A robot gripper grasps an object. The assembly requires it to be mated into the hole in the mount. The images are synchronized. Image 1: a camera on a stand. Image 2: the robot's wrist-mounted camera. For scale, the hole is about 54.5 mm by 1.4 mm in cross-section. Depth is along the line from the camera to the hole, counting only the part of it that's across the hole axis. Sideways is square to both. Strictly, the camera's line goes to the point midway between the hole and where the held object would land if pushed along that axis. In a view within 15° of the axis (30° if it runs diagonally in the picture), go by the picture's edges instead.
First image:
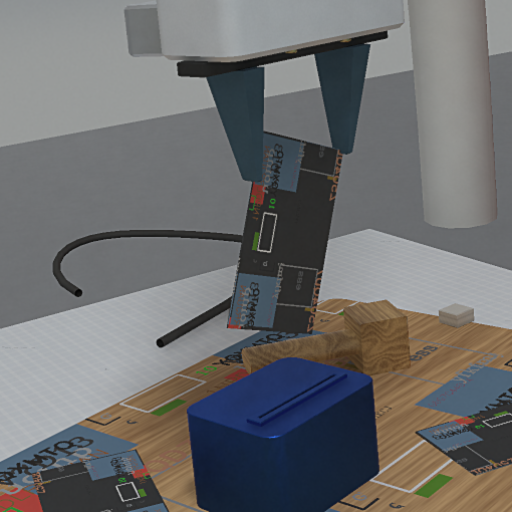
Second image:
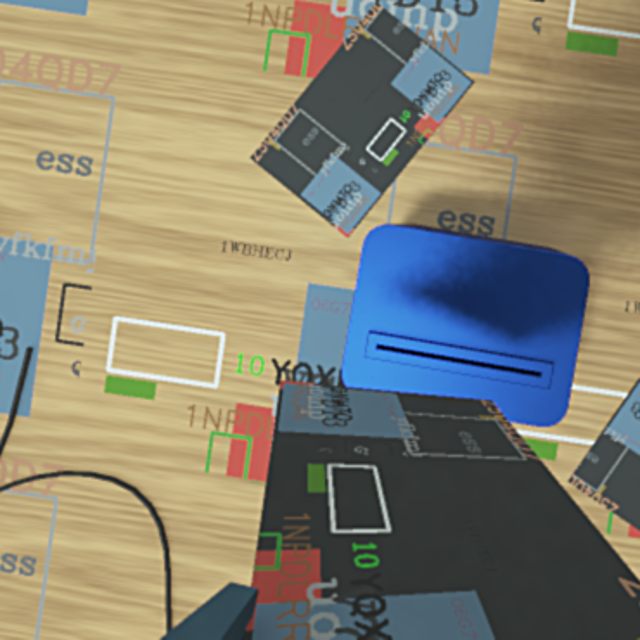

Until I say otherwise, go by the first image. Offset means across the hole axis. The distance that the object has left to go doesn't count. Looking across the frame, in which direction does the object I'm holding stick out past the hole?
To the left.
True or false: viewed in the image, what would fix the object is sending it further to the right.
True
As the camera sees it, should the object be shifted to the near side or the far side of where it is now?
the far side
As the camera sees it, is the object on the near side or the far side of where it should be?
the near side
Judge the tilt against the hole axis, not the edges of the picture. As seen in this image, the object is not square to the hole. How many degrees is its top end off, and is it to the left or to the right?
15.1 degrees, to the right
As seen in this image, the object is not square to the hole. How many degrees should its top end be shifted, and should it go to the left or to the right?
15.1 degrees, to the left
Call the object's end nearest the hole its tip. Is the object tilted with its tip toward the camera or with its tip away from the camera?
It's tilted 14.7° with its tip toward the camera.
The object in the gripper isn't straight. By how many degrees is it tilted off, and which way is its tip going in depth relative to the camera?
14.7°, tip toward the camera
